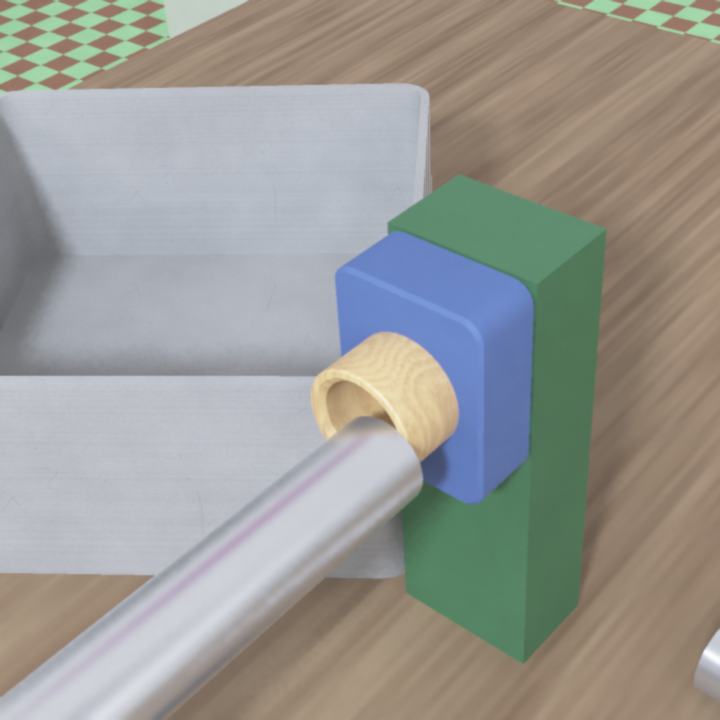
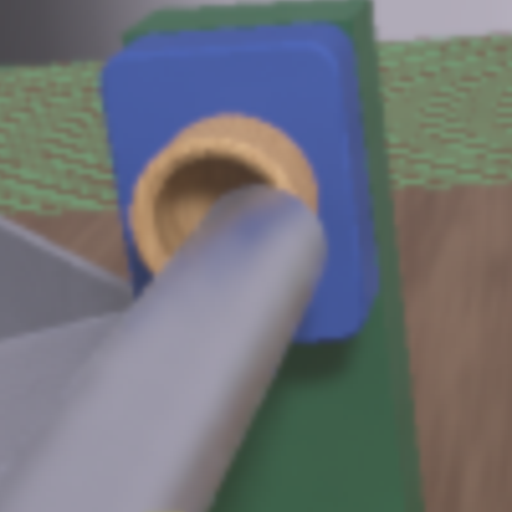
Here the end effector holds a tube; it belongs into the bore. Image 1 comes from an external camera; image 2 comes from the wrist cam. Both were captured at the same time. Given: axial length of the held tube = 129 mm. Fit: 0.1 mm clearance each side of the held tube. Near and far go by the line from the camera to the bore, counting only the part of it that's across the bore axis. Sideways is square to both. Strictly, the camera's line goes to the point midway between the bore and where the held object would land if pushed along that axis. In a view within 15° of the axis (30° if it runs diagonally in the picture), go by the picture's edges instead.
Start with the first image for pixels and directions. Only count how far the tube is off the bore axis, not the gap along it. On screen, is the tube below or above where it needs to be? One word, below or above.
below
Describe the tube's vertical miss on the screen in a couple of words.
Too far down
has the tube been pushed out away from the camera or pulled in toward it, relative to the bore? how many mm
pulled in toward the camera, 0.7 mm
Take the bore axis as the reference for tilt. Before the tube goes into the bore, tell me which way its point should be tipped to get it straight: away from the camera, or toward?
Toward
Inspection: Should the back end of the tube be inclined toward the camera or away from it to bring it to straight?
The back end should be inclined 3° away from the camera.
